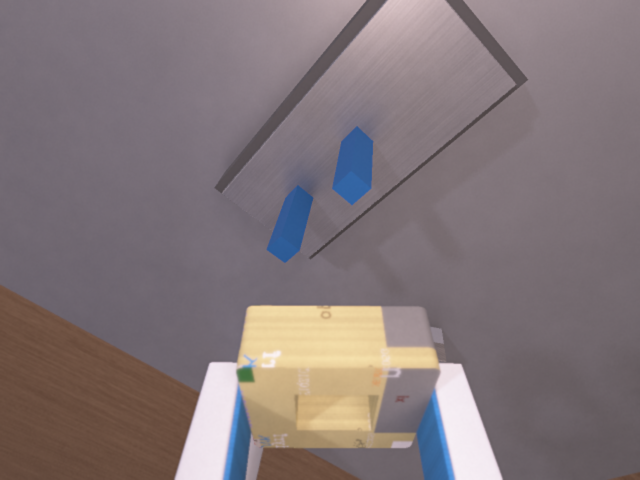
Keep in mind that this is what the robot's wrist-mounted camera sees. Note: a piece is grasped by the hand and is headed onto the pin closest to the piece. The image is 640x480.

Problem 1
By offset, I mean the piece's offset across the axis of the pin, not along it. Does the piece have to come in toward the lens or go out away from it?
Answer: in
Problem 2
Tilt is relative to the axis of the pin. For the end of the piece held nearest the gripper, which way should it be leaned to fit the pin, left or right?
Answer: left
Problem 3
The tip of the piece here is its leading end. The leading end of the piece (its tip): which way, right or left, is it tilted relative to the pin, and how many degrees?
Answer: Left, 7.2°
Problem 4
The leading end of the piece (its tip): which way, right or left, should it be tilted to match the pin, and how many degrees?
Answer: Right, 7.2°
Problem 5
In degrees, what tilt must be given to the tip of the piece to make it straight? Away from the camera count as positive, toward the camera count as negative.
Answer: +5.2°
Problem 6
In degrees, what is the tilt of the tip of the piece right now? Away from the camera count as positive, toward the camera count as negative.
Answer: -5.2°
